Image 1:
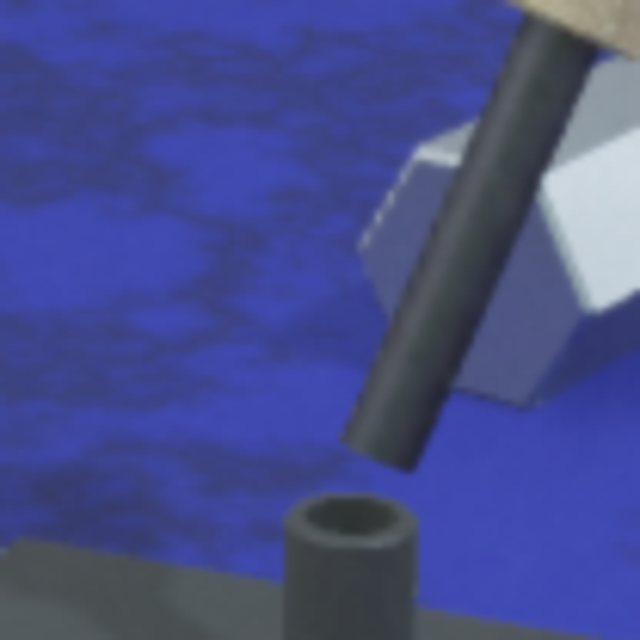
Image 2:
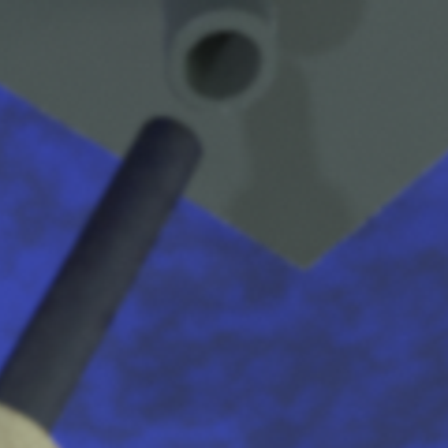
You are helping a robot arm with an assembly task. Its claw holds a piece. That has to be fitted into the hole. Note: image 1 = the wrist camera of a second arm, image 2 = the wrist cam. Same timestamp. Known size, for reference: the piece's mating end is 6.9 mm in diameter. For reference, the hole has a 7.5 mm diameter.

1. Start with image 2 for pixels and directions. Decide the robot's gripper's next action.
Swing the piece's rear end 26° right and 2° towards the camera, pivoting on its leading end. Move the piece 5.6 mm right and 6.7 mm towards the camera. Then guide it straight in.
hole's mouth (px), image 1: (351,516)
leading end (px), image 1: (376,456)
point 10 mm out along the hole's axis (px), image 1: (354,399)
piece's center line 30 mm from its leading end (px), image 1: (525,116)
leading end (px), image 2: (170,144)
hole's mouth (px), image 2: (222,65)
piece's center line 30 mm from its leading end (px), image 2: (39,376)
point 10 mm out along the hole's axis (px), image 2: (230,136)
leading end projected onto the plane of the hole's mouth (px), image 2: (170,133)
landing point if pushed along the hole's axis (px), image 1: (376,475)

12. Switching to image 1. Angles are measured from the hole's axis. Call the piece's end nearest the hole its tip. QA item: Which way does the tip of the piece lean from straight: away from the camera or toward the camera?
The tip leans 15° toward the camera.

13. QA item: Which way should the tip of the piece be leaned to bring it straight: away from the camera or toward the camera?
The tip should be leaned 15° away from the camera.
